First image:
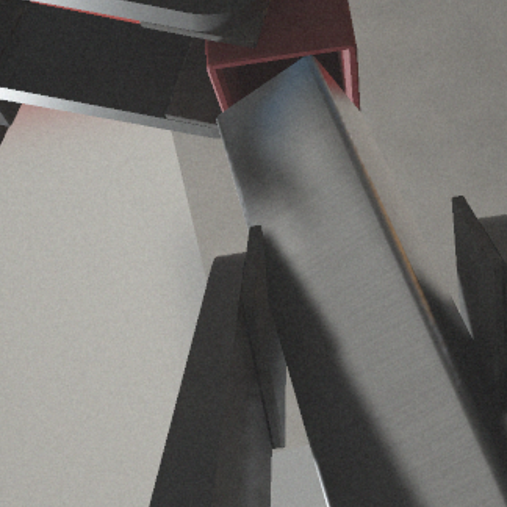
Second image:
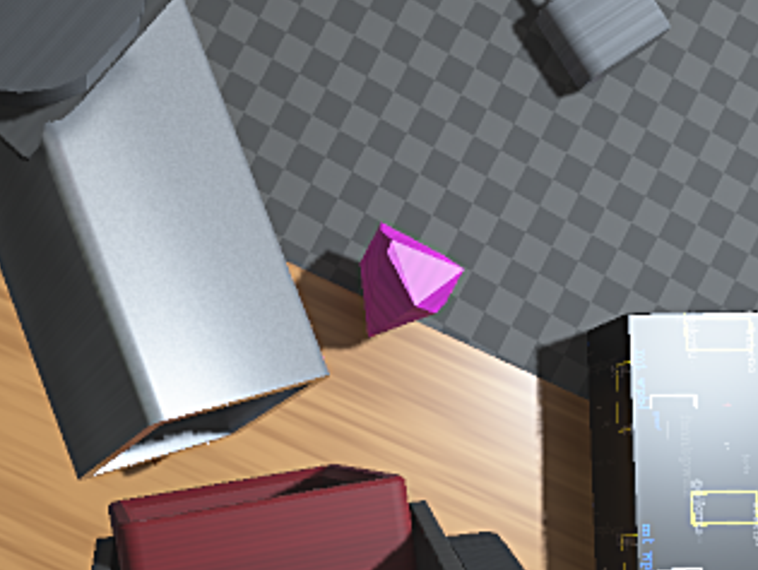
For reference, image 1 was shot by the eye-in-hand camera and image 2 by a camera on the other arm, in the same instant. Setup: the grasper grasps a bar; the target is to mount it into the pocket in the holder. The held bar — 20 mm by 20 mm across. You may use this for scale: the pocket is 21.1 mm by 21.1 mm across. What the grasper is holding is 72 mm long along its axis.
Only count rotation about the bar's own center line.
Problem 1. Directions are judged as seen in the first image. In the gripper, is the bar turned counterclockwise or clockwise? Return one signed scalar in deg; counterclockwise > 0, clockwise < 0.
+24

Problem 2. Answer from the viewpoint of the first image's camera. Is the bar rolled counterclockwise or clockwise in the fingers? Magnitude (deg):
24° counterclockwise

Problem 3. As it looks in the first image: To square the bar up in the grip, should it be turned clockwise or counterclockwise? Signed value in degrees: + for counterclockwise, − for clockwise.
-24

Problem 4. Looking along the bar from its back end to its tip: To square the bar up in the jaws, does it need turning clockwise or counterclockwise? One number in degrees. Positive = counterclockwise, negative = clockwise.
-24
